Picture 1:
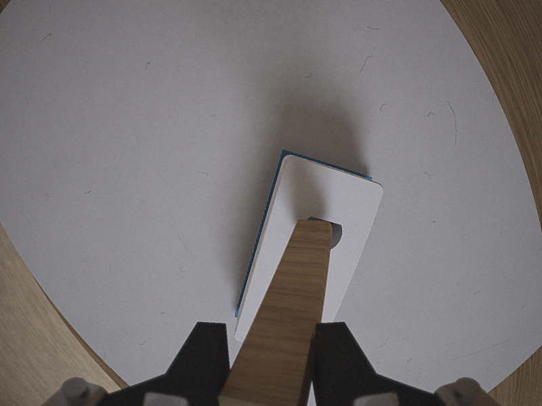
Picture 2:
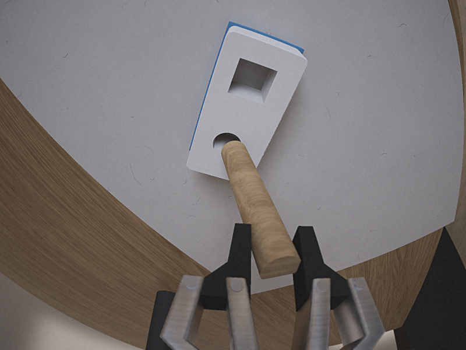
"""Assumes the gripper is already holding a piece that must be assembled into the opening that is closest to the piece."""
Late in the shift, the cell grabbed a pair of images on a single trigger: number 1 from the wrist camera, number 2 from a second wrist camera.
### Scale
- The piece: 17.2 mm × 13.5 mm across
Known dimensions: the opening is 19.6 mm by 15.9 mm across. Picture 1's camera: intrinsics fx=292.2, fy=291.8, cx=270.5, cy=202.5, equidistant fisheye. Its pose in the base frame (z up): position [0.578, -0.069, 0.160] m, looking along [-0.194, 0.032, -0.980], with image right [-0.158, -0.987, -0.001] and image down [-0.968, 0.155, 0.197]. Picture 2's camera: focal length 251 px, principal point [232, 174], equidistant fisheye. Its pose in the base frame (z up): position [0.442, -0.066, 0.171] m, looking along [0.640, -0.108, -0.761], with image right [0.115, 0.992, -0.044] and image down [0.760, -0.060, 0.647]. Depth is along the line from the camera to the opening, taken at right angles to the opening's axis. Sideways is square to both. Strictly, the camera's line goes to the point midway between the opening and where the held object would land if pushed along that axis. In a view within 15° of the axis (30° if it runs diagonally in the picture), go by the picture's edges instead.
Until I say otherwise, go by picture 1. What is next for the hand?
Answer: Swing the piece's back end 15° right, pivoting on its tip. Roll it 16° clockwise, as seen from its back end. Move the piece 3 mm right and 4 mm away from the camera. Then push it straight in.
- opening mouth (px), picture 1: [322, 232]
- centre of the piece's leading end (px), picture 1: [313, 230]
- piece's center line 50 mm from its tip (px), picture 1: [296, 293]
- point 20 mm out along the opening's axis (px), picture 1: [330, 247]
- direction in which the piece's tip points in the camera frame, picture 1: [0.23, -0.30, 0.93]
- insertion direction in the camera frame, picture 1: [0.00, -0.20, 0.98]
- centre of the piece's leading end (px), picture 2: [233, 152]
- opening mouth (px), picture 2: [227, 145]
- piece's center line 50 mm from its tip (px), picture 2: [253, 199]
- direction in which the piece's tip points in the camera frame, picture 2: [-0.19, -0.56, 0.81]
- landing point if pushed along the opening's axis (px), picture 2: [234, 148]
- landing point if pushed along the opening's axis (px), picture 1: [312, 227]
